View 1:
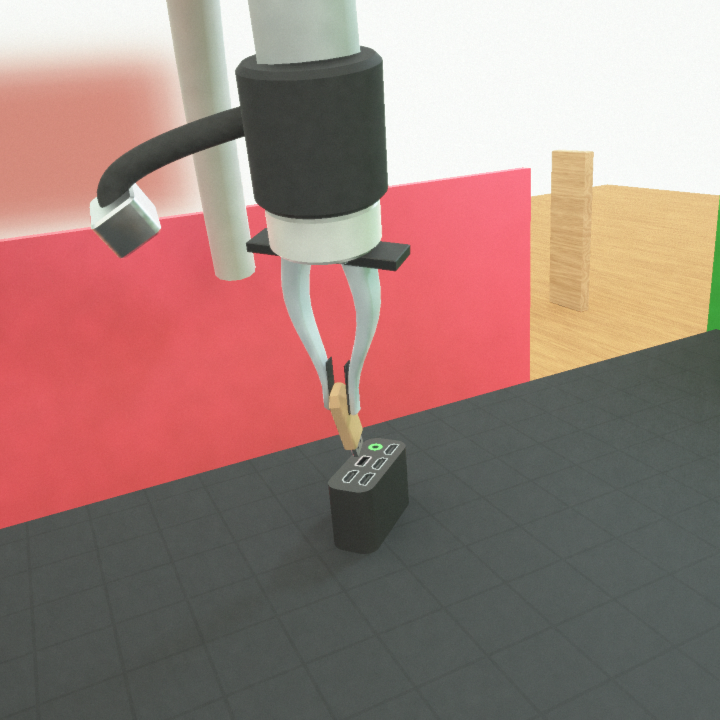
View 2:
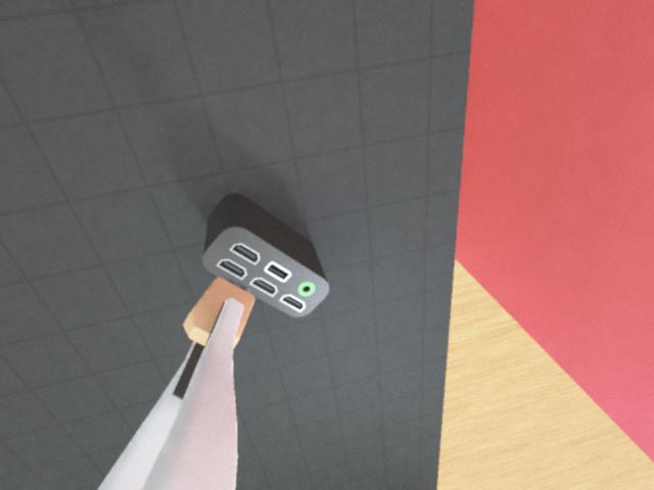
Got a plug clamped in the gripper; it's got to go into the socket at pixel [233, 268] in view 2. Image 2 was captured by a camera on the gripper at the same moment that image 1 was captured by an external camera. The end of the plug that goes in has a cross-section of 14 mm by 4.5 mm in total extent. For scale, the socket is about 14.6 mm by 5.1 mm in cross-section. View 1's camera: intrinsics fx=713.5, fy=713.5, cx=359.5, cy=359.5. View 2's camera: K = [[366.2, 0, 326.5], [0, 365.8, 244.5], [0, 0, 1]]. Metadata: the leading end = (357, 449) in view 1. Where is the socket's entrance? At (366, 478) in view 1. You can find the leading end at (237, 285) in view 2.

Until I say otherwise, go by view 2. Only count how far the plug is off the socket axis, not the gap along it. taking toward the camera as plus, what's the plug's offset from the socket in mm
+3.6 mm
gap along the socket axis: 21.0 mm

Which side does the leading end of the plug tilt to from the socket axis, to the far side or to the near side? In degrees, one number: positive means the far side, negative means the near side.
14

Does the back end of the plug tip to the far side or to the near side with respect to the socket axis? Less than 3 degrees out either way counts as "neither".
near side
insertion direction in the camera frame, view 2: [-0.22, -0.49, 0.84]

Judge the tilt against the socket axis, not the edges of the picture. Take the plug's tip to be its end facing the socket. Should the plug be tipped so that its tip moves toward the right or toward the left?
Its tip should move toward the left.

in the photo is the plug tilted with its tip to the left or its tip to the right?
right
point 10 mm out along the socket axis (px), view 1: (365, 465)
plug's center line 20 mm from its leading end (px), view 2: (227, 303)
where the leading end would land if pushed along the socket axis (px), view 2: (236, 262)
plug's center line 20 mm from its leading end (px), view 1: (349, 426)
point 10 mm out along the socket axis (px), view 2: (233, 279)
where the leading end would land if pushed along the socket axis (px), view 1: (360, 478)

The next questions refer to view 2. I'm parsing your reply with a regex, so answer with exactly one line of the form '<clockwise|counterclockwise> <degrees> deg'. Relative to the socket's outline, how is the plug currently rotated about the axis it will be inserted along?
counterclockwise 9 deg

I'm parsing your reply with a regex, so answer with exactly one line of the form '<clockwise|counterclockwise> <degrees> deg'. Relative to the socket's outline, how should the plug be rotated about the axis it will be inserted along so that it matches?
clockwise 9 deg

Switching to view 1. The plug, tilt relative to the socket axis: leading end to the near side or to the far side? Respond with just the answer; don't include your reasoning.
far side

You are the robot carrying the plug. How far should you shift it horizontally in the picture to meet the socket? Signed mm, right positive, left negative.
+3.9 mm

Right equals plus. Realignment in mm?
3.9 mm
